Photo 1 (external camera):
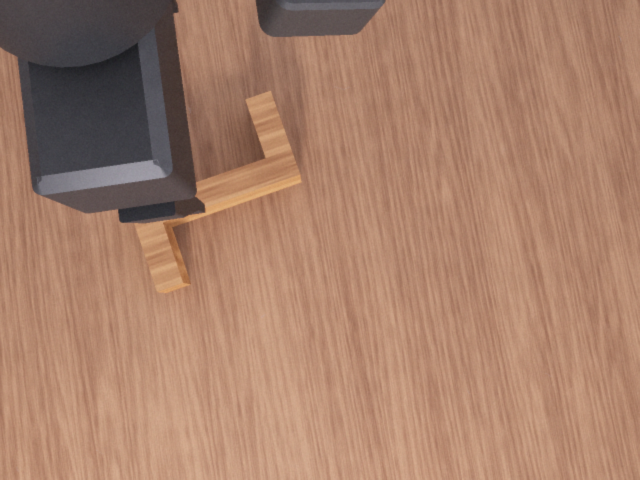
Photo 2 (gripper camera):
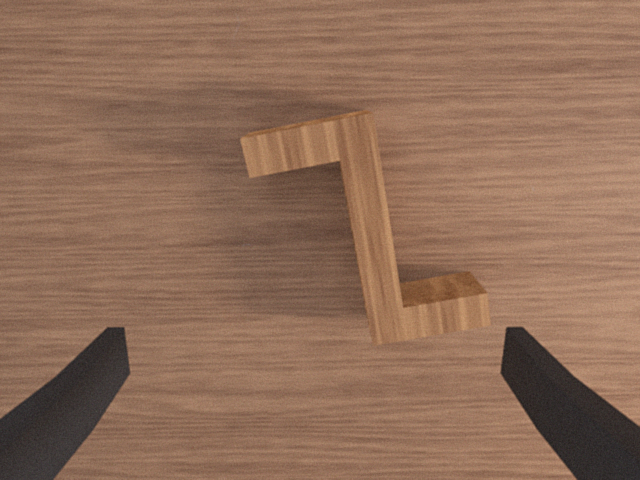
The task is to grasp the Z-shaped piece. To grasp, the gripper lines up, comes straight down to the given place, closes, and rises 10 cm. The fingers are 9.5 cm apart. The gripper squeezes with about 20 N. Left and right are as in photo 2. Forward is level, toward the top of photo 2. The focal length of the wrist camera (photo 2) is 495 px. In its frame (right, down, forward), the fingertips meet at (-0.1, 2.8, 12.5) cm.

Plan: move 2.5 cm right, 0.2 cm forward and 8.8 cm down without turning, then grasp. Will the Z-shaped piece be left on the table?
Yes
